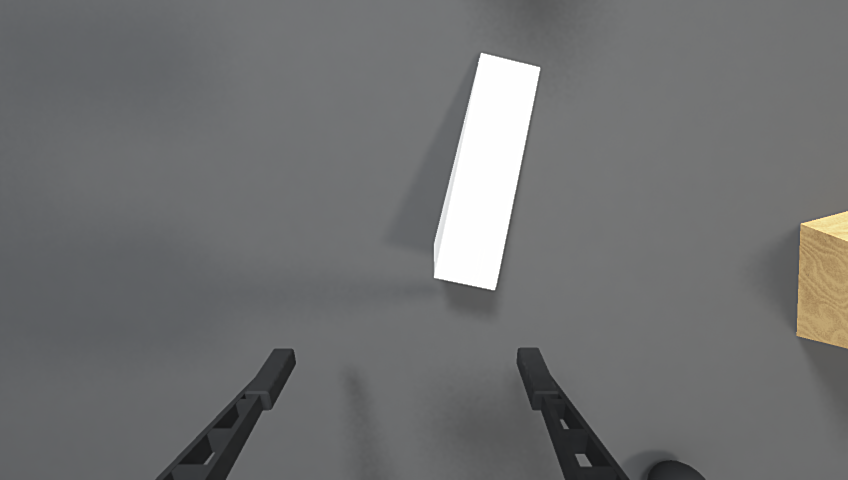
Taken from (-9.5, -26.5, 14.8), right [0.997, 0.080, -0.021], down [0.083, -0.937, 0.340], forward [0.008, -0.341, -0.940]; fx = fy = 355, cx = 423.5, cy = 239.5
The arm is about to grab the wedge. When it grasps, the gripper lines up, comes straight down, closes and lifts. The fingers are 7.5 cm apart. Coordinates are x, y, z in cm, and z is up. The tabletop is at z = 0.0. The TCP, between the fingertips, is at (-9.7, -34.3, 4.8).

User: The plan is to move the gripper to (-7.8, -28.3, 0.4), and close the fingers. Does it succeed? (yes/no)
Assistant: yes

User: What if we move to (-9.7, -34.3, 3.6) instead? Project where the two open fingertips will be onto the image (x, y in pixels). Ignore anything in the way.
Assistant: (306, 333) and (507, 332)

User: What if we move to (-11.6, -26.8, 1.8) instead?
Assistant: (263, 118) and (478, 113)
